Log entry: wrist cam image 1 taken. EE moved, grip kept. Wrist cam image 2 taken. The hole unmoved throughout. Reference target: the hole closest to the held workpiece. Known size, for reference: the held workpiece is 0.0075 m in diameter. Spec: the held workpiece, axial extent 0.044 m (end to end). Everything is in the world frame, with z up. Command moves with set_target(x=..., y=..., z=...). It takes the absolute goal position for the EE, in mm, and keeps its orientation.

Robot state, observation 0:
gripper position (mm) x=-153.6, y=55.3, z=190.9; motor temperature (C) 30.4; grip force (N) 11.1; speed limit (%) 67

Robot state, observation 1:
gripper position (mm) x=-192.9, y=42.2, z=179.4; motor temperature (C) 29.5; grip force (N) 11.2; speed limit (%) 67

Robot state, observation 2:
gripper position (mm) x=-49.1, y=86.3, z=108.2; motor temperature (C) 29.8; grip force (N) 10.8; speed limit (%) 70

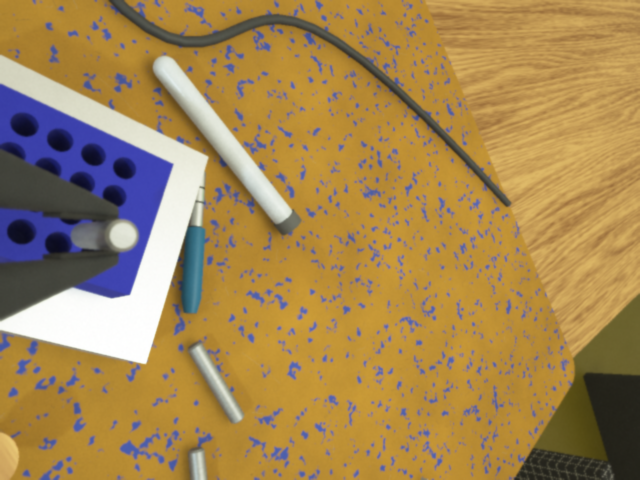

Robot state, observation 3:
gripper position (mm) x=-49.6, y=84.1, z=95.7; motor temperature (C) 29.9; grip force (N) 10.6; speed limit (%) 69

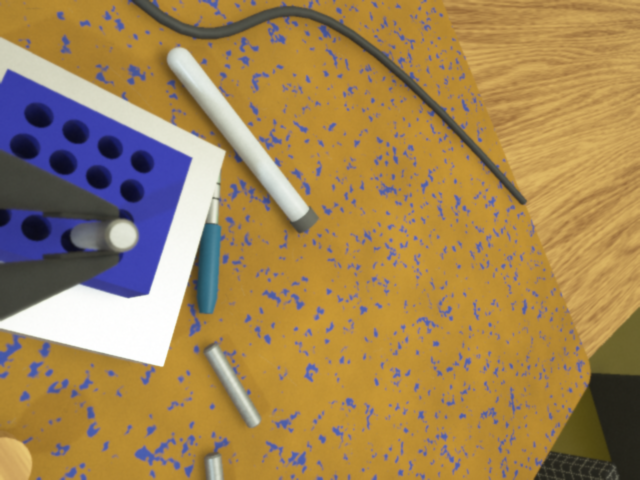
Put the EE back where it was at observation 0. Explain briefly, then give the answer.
Now at x=-49.6, y=84.1, z=95.7
Move by x=-104.0, y=-28.8, z=95.2
x: -49.6 - 104.0 = -153.6
y: 84.1 - 28.8 = 55.3
z: 95.7 + 95.2 = 190.9
=> set_target(x=-153.6, y=55.3, z=190.9)

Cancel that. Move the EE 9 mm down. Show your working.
Now at x=-49.6, y=84.1, z=95.7
Move by x=0.0, y=0.0, z=-9.0
x: -49.6 + 0.0 = -49.6
y: 84.1 + 0.0 = 84.1
z: 95.7 - 9.0 = 86.7
=> set_target(x=-49.6, y=84.1, z=86.7)
